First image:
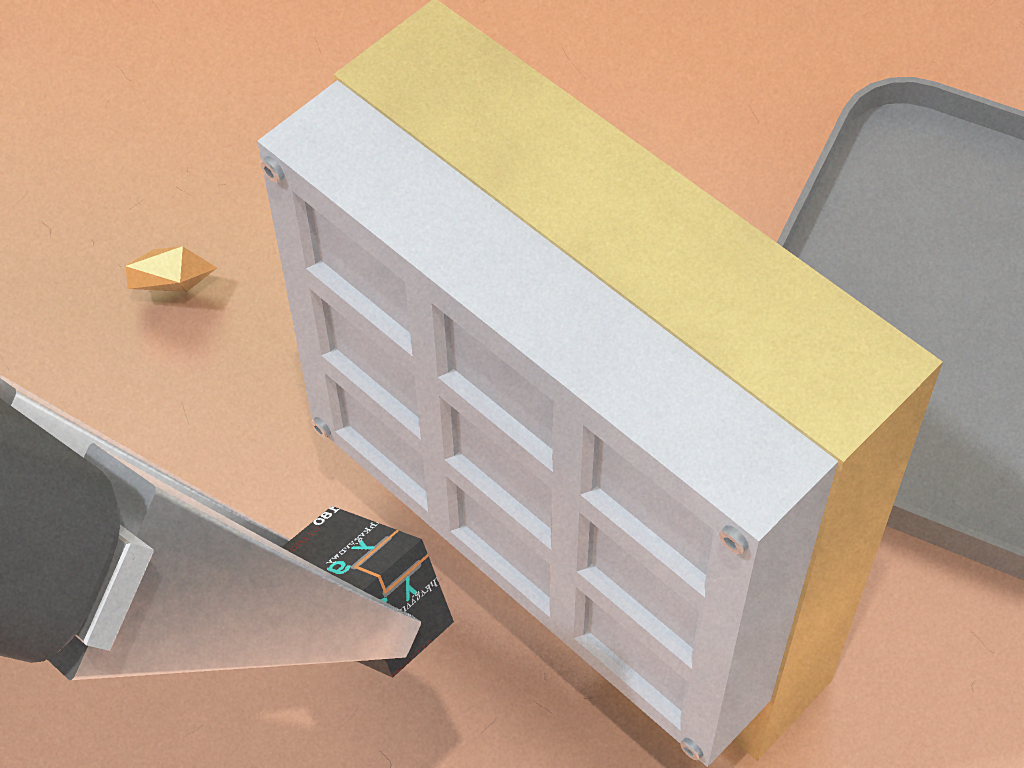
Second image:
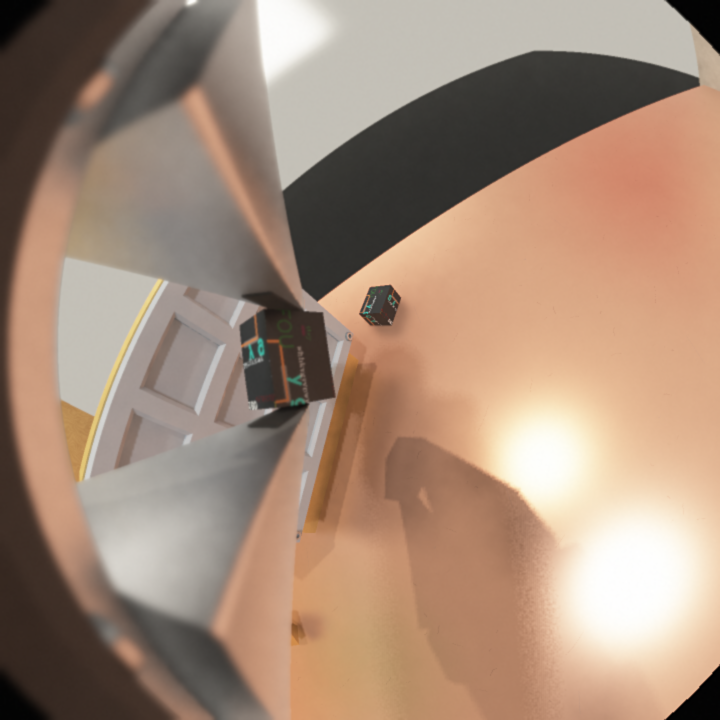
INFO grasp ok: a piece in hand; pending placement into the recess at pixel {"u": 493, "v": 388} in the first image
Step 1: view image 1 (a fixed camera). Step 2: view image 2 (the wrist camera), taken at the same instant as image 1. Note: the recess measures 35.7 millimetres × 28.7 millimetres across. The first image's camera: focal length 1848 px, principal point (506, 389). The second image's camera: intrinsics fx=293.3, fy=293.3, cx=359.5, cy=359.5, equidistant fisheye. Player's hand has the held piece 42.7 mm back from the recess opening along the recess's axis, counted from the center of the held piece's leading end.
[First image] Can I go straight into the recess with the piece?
Not yet. Swing the piece's tail end 9° farther from the camera, pivoting on its leading end. Turn it 29° clockwise, as seen from its tail end. Move the piece 15.0 mm up in the image and 16.2 mm closer to the camera. Then guide it straight in.
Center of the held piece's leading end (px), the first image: (392, 563)
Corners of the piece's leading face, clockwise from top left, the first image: (332, 505), (422, 538), (454, 621), (365, 585)
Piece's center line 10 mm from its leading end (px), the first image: (363, 588)
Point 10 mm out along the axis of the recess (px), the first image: (463, 414)
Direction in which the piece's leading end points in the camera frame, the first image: [0.66, -0.55, 0.52]
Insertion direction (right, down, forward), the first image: [0.69, -0.62, 0.37]
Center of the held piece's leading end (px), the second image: (272, 365)
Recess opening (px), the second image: (184, 364)
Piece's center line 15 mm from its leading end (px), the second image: (291, 358)
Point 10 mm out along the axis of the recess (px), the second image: (191, 363)
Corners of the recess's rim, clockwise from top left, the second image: (175, 316), (221, 345), (196, 410), (144, 386)
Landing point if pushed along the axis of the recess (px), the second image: (224, 369)
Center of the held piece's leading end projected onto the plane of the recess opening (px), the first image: (516, 450)
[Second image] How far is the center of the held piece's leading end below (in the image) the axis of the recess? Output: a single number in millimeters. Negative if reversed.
+4.5
